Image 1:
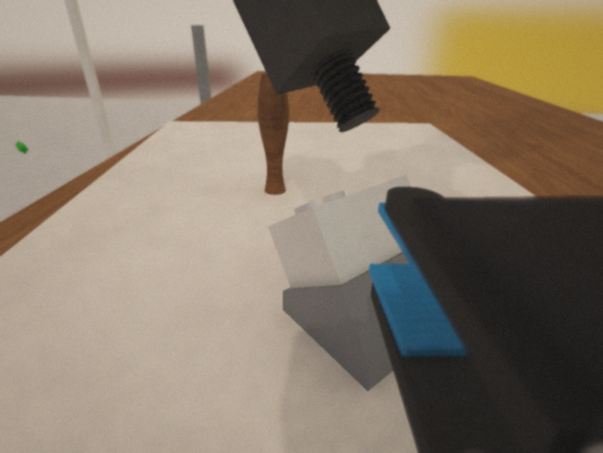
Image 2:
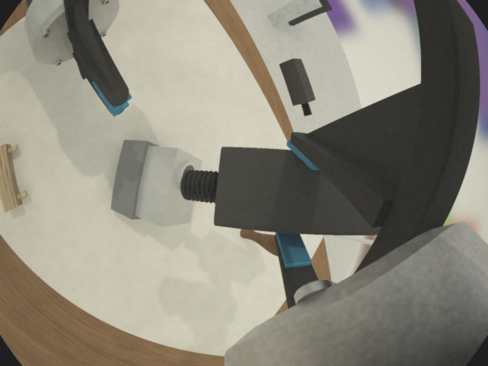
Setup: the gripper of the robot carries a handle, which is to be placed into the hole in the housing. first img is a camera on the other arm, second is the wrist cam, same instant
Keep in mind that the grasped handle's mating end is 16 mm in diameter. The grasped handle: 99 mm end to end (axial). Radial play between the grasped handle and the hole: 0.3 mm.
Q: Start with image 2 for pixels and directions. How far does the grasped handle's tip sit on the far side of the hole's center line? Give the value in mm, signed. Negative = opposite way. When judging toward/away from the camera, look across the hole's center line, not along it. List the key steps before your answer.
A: Image 2: tip at x=187, y=184, hole at x=188, y=176
Image 1: tip at x=359, y=122, hole at x=318, y=200
Let g be the gap along the axis, d the offset away from image 2's camera, and s the offset downward in image 2
s ≈ 5.1 mm
In image 2 it looks 0.2 mm out along the axis: 0.85 g + 0.53 d - 0.01 s = 0.2
In image 1 it looks 20.1 mm out along the axis: 1.0 g - 0.03 d - 0.03 s = 20.1
Solving: g = 19.3 mm, d = -30.5 mm
Answer: -30.5
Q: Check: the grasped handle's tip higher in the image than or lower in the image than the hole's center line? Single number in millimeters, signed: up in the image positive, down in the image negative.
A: -5.1
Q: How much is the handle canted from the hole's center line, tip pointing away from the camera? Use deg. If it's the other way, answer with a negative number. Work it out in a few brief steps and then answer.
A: If it were straight, the handle would be seen about 58° from end-on
It's seen about 59° from end-on
Its rear end leans 59 - 58 = 1° away from the camera, so its tip points toward the camera
Answer: -1
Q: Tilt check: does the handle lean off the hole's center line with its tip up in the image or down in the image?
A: down
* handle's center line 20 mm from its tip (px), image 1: x=334, y=69
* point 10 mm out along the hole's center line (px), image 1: x=309, y=177
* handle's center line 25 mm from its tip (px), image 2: x=234, y=188
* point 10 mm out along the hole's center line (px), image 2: x=200, y=178
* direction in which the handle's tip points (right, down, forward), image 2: [-0.97, -0.07, 0.22]
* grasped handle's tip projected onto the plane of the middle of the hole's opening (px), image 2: x=160, y=178
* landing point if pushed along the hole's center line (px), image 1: x=378, y=174
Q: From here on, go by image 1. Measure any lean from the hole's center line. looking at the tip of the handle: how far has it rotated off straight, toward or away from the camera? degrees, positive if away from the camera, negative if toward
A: +3°
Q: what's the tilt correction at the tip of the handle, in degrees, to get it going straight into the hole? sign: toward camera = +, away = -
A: +3°
